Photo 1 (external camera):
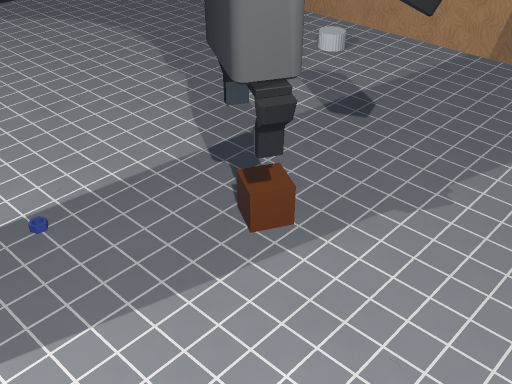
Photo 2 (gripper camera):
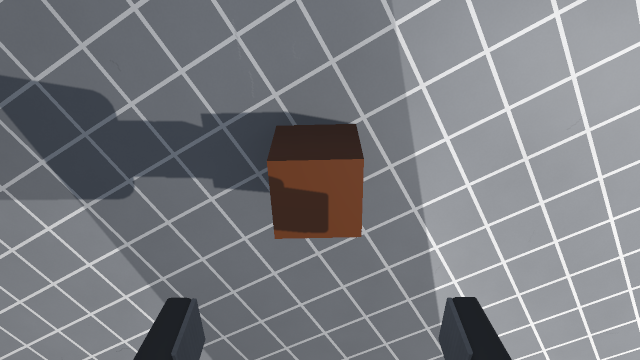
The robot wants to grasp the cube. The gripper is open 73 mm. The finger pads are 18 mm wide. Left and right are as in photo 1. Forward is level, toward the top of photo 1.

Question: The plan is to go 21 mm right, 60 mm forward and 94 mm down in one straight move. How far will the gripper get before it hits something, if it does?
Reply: About 58 mm
